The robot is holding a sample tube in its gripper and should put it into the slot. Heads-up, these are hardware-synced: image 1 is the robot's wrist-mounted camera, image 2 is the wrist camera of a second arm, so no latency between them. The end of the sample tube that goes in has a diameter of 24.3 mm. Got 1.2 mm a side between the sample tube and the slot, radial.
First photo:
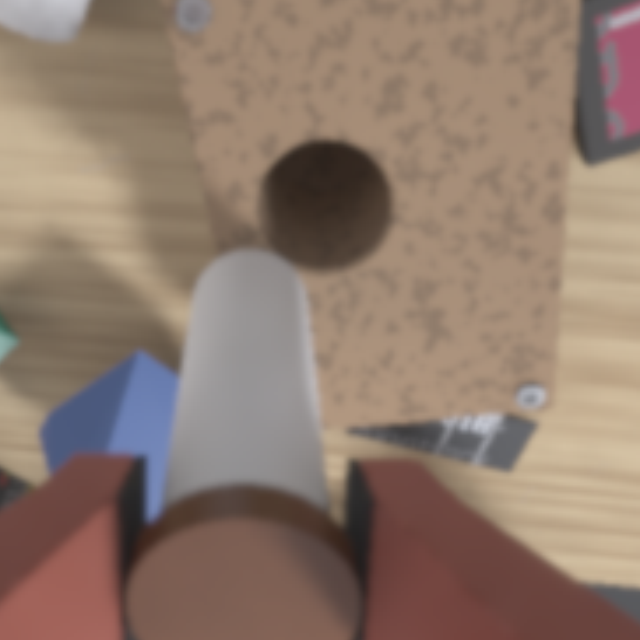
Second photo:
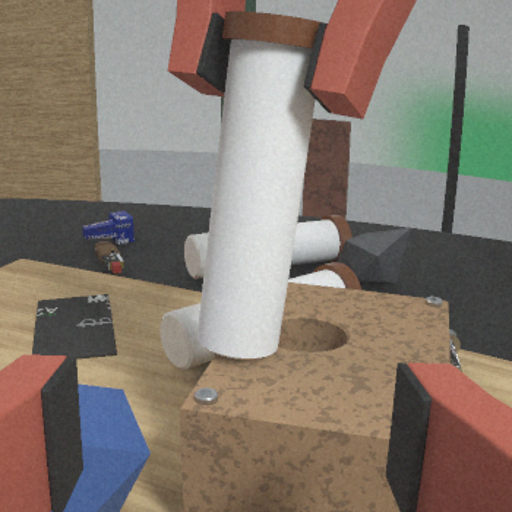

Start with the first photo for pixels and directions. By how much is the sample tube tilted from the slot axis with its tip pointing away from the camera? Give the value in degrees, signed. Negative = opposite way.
+6
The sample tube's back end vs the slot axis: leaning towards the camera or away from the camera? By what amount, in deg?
Towards, 6°
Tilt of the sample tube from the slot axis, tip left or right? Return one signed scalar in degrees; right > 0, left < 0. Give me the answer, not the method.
-4
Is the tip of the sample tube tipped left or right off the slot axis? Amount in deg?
Left, 4°
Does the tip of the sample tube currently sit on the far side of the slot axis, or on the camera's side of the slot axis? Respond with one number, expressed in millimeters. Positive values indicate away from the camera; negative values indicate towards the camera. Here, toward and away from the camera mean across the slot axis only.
+22
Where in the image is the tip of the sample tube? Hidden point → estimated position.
(249, 303)
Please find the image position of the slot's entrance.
(322, 209)
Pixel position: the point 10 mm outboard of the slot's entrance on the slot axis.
(321, 231)
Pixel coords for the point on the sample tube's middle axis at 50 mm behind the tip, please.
(247, 424)
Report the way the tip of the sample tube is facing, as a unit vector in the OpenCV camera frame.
[0.03, -0.59, 0.80]
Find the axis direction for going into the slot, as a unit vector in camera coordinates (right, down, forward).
[0.11, -0.66, 0.74]
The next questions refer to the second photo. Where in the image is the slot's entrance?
(305, 332)
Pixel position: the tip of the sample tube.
(237, 344)
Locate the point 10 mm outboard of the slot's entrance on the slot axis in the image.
(307, 303)
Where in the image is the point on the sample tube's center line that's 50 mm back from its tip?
(259, 179)
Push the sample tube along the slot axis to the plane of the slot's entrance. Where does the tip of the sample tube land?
(237, 348)
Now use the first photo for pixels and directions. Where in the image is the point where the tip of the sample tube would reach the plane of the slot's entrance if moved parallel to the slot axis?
(250, 300)
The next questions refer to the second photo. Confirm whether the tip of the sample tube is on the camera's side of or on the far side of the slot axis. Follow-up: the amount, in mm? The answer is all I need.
Camera's side, 14 mm
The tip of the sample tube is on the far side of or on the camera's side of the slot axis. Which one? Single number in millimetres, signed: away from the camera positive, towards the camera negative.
-14
